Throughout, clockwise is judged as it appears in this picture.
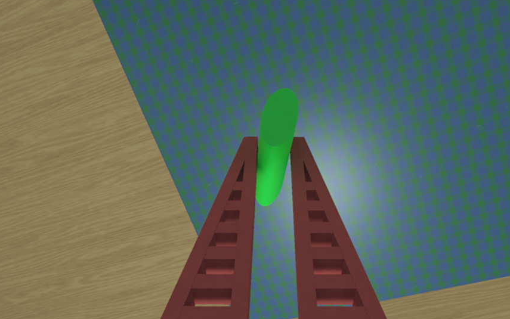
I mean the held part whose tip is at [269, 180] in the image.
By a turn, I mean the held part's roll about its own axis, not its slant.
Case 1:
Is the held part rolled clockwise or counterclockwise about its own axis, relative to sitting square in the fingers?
Clockwise
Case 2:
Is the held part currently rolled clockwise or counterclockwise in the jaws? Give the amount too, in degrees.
Clockwise, 13 degrees
